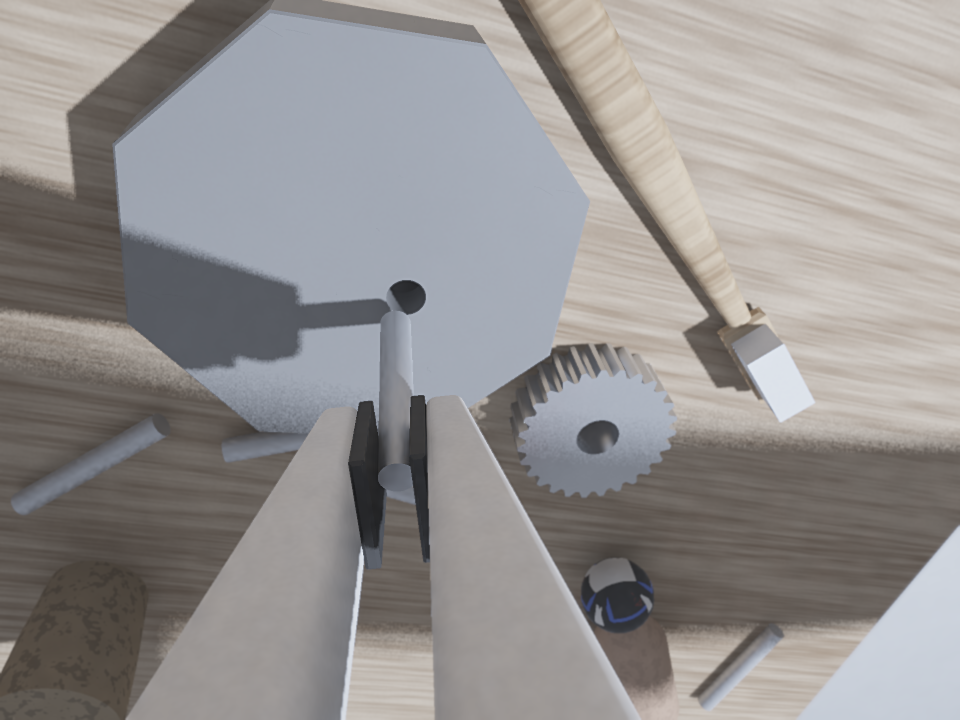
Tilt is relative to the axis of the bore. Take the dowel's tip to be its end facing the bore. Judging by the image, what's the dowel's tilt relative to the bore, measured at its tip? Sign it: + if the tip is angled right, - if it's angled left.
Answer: 2°
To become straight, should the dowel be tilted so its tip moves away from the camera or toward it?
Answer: It should be tilted so its tip moves away from the camera.
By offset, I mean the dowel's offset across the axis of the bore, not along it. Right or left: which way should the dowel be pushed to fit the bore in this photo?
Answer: It should be pushed to the right.
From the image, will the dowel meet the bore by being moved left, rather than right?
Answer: No
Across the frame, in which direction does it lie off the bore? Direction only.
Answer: left
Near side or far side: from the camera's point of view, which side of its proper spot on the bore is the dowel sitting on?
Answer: Far side
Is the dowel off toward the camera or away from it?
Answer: away
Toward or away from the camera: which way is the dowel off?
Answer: Away from the camera
